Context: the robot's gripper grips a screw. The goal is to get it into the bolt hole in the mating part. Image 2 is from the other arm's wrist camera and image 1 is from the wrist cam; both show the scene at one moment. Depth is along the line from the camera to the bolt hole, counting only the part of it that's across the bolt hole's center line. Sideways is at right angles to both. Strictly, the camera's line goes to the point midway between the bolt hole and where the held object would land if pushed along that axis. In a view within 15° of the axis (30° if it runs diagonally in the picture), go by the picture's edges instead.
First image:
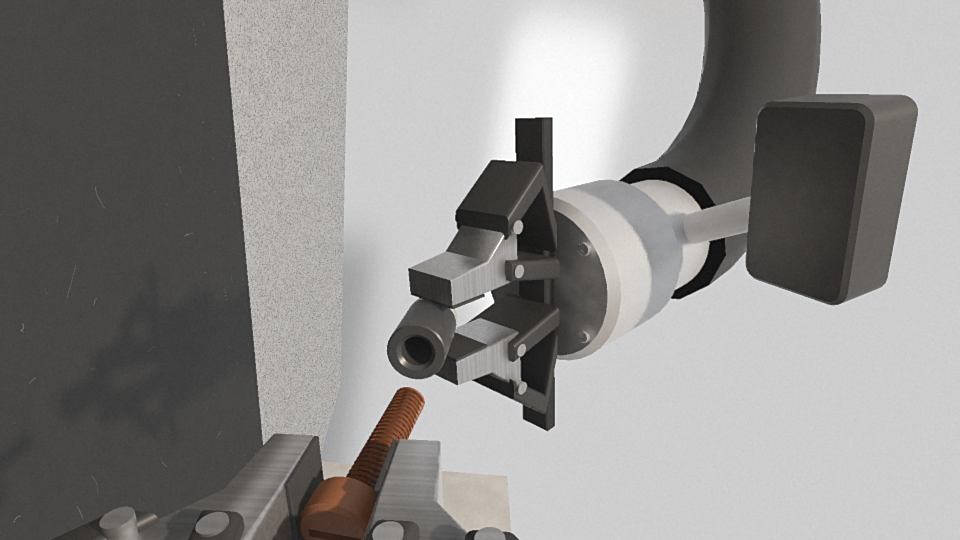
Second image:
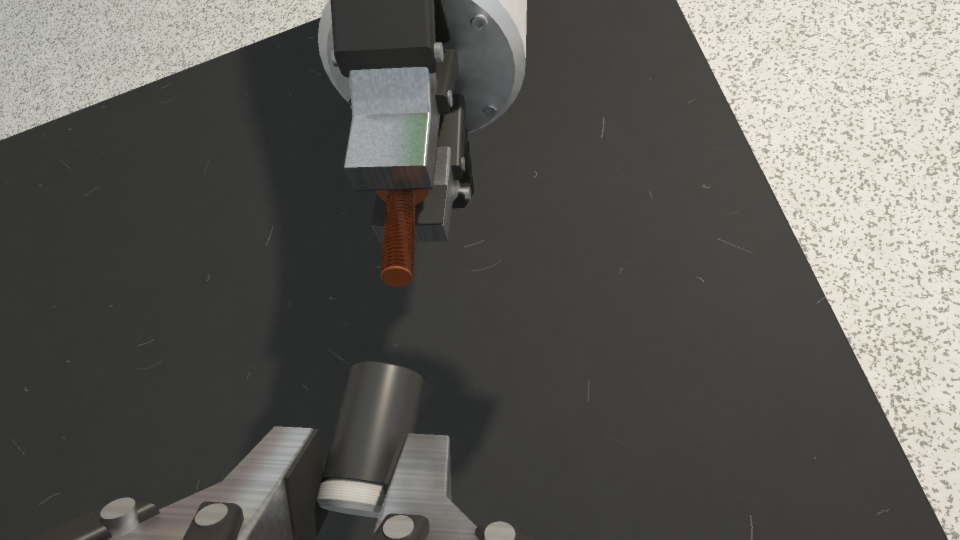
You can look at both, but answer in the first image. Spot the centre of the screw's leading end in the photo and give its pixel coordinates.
[410, 399]
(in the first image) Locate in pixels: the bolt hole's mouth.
[415, 352]
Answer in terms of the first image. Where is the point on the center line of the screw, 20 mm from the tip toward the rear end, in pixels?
[377, 458]
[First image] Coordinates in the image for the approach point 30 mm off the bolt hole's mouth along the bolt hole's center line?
[390, 404]
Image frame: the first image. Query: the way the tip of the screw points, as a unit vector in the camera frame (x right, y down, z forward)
[0.22, -0.43, 0.87]
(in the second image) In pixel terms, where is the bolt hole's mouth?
[388, 374]
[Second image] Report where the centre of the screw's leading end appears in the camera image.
[396, 277]
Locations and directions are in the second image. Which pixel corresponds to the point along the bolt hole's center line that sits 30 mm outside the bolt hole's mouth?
[412, 262]
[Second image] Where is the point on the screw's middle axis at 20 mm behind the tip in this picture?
[400, 219]
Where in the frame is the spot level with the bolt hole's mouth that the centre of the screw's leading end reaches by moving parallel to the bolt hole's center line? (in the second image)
[375, 369]
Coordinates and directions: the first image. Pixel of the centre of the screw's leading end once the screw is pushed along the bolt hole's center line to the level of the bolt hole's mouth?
[427, 359]
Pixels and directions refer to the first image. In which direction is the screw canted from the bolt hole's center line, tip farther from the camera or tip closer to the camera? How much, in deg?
14° closer
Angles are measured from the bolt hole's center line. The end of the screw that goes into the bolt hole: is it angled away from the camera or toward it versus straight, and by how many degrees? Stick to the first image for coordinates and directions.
Toward the camera, 14°
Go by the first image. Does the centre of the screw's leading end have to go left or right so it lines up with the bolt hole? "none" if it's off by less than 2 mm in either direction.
Left
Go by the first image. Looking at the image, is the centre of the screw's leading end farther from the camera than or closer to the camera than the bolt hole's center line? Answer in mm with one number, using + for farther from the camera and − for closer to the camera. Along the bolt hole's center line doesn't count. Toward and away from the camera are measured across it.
0.6
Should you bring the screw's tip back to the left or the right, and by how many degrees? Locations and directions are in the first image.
The left, 3°
